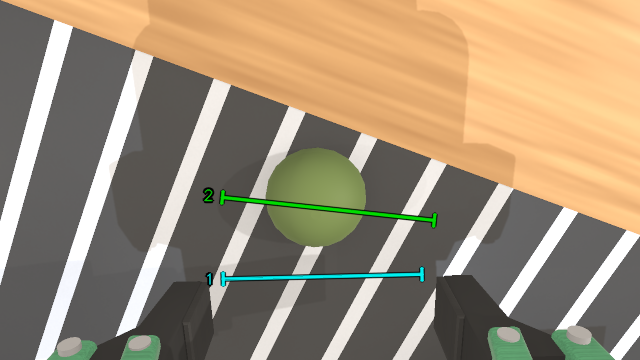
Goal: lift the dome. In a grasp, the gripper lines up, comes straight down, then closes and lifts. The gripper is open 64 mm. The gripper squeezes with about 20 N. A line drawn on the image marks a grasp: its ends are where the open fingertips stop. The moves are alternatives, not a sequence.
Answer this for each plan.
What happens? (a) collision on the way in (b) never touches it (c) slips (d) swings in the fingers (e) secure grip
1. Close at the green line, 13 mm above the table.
c
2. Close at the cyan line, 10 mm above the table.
b
